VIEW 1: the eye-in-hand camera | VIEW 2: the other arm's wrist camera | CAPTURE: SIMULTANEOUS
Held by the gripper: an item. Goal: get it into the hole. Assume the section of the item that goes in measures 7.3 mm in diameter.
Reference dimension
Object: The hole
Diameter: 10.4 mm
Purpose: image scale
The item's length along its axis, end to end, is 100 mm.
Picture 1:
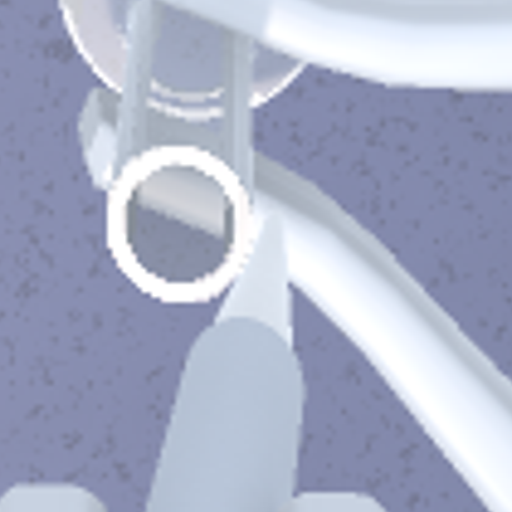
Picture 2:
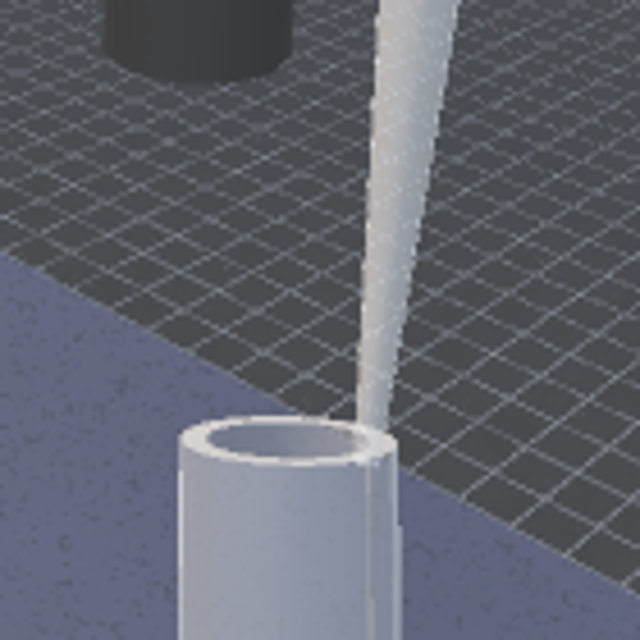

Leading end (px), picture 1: (276, 217)
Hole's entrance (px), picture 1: (179, 223)
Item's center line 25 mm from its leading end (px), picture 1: (260, 299)
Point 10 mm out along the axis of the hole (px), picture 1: (176, 277)
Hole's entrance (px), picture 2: (288, 439)
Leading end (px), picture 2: (365, 465)
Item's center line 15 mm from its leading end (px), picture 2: (396, 198)
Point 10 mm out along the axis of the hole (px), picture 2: (288, 269)
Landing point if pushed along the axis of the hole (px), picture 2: (365, 470)
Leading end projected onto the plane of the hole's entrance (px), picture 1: (276, 216)
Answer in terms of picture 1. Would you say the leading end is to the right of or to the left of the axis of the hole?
Right
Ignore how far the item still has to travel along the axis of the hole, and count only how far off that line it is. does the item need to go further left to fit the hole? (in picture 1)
yes
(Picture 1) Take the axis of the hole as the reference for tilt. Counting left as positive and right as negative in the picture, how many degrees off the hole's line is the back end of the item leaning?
4°
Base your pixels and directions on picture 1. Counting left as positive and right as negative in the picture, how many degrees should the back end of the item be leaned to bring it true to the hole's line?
-4°
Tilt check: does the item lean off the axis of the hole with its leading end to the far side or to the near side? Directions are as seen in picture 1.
Far side
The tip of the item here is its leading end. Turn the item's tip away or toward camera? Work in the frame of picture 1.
toward
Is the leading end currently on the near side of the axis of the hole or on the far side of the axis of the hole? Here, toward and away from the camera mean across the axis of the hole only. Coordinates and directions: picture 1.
Near side
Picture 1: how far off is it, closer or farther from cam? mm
closer, 1.2 mm
